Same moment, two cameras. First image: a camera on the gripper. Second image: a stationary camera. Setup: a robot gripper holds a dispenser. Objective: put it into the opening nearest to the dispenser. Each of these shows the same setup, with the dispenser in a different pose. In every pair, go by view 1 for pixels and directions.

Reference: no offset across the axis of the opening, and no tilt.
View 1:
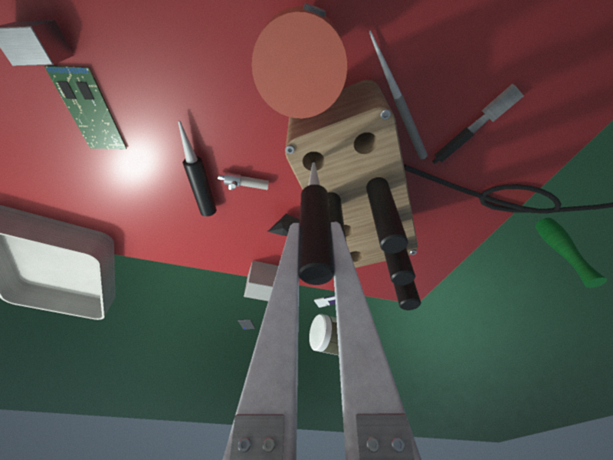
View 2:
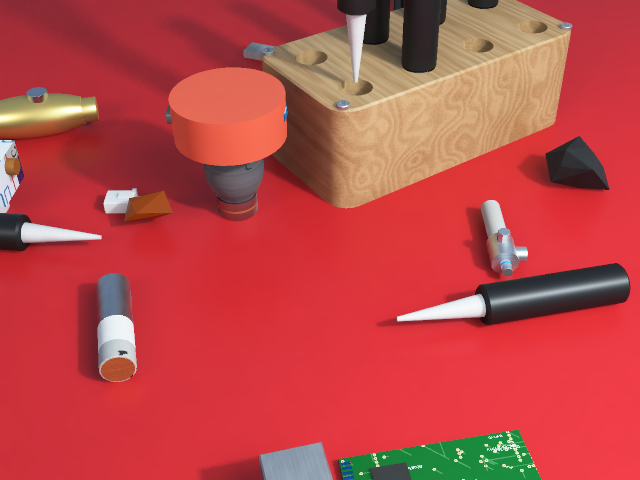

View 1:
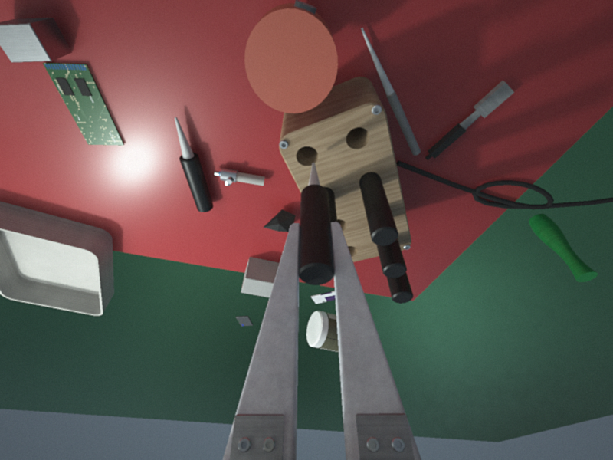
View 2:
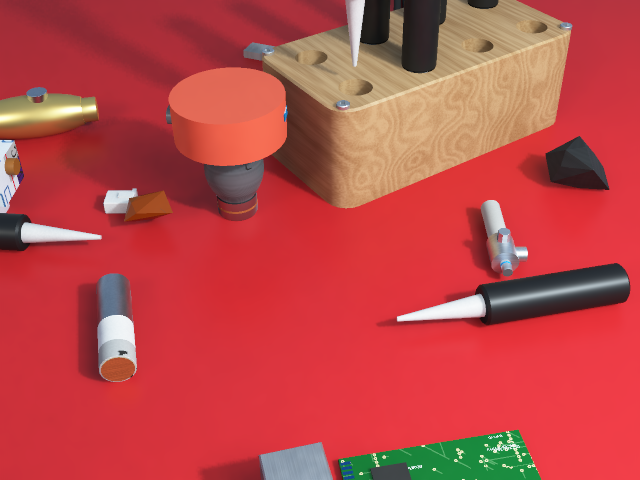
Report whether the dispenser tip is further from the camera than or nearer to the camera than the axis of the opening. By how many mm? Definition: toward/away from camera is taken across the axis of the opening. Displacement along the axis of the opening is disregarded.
Further, 0.7 mm
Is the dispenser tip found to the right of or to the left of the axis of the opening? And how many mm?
Right, 4.7 mm
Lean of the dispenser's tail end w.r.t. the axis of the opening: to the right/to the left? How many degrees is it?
0°
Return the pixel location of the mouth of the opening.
[307, 156]
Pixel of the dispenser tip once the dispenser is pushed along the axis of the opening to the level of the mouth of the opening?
[313, 157]
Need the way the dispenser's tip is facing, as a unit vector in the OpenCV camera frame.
[0.00, -0.70, 0.71]

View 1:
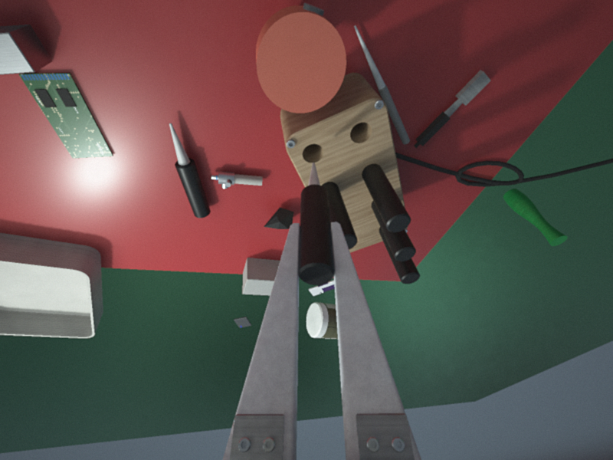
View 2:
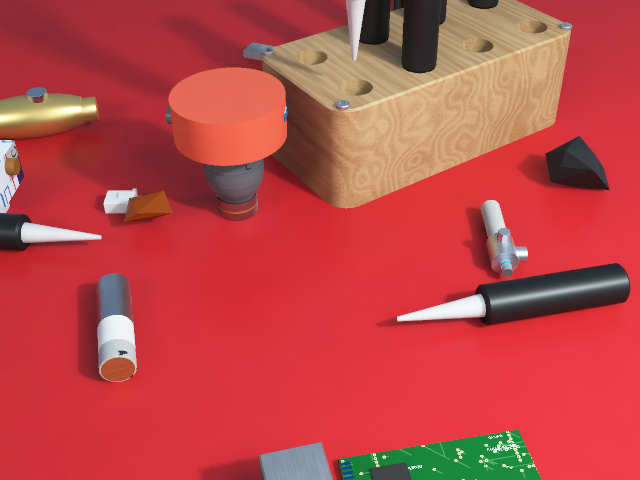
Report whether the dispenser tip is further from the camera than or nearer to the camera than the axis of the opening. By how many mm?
Nearer, 1.8 mm
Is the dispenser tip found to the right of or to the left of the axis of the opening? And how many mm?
Left, 1.6 mm
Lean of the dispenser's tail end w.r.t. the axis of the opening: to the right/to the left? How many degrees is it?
Left, 8°
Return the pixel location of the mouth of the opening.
[313, 153]
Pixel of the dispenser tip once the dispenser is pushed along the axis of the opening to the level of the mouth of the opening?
[310, 152]
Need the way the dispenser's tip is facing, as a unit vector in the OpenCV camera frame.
[0.00, -0.70, 0.71]

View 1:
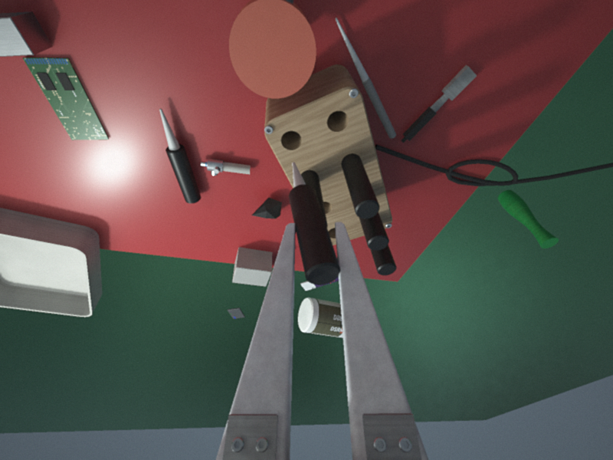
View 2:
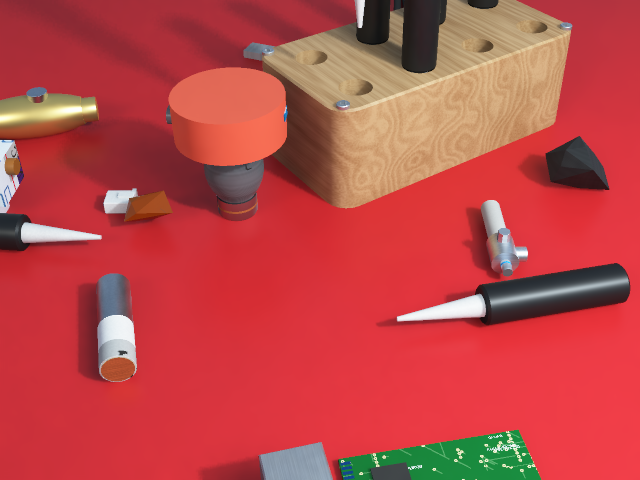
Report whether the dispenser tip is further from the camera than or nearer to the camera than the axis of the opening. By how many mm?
Further, 1.9 mm
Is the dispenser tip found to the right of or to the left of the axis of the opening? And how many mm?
Right, 0.4 mm
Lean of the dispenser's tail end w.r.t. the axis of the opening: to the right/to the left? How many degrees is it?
Right, 6°
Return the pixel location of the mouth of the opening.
[291, 140]
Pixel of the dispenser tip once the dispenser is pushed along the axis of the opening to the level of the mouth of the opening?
[292, 143]
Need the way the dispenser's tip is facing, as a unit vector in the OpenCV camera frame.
[-0.17, -0.70, 0.69]
